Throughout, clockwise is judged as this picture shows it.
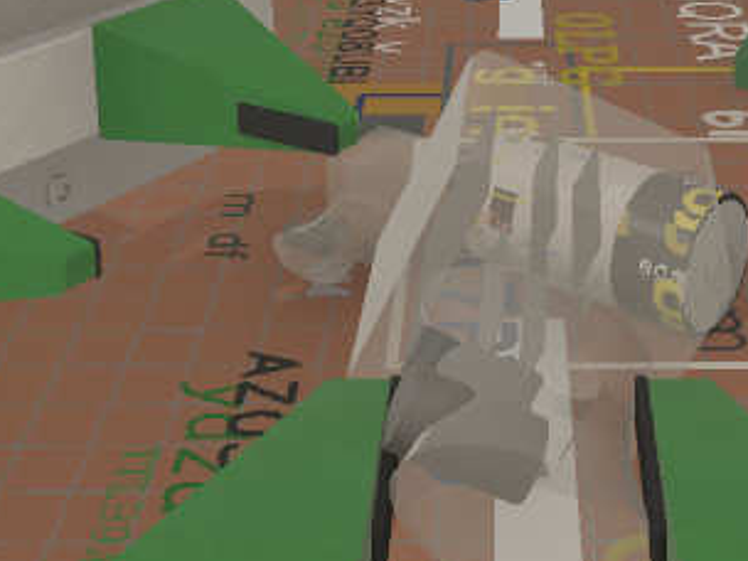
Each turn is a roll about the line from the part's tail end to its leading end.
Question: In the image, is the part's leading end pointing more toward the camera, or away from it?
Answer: away
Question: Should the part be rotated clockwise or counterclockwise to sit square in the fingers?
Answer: counterclockwise
